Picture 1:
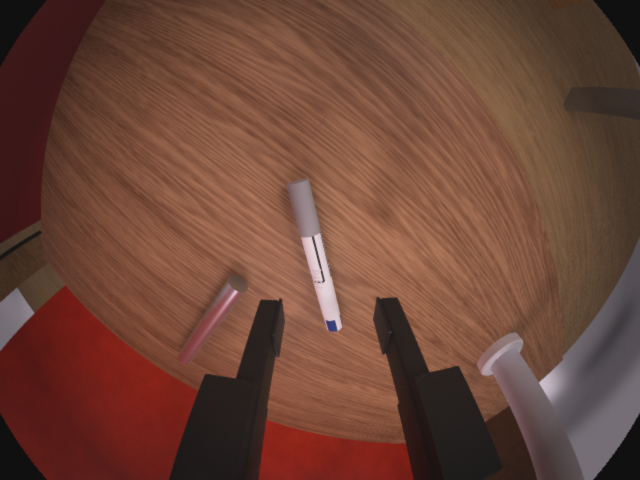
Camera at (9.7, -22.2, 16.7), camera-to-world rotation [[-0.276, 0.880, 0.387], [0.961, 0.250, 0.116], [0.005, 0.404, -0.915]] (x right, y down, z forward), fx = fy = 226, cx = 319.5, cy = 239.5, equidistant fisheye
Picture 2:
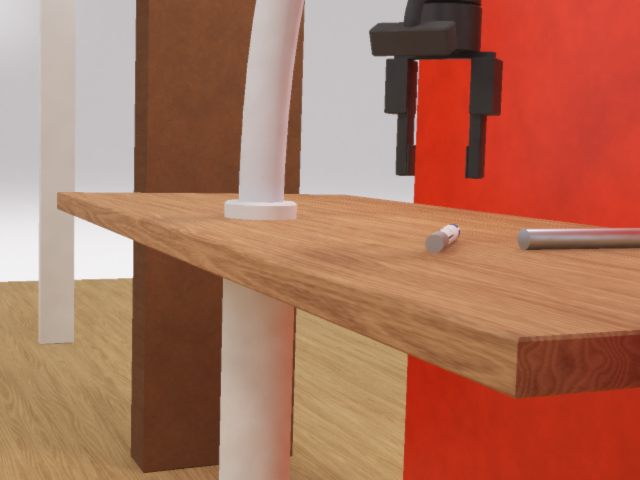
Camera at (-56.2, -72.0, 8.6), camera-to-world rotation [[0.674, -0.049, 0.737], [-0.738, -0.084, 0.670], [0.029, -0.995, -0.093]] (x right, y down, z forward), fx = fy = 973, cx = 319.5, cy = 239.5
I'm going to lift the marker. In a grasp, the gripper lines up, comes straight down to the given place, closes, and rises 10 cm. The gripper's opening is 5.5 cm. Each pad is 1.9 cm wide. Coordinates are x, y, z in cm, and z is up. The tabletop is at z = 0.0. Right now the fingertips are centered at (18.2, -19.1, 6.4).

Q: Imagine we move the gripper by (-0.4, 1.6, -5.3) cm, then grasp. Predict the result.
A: A finger hits the marker on the way in.
